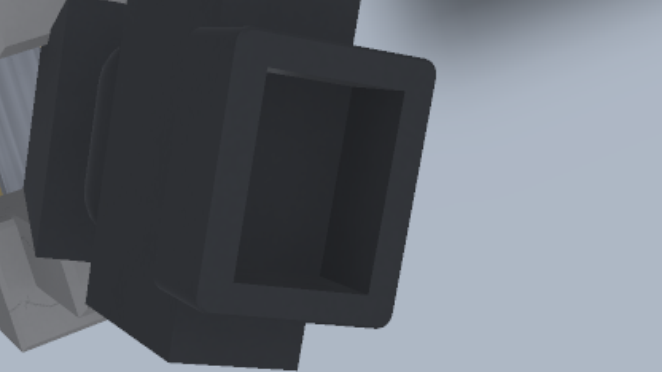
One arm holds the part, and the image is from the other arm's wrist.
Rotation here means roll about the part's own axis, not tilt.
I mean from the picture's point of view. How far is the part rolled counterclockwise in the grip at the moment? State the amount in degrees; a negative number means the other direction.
-25
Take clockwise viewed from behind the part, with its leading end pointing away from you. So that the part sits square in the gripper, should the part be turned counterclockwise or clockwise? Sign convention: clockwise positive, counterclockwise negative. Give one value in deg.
25
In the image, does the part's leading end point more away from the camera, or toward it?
toward
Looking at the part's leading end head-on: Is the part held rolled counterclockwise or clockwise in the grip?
clockwise
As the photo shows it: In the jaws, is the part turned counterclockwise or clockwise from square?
clockwise
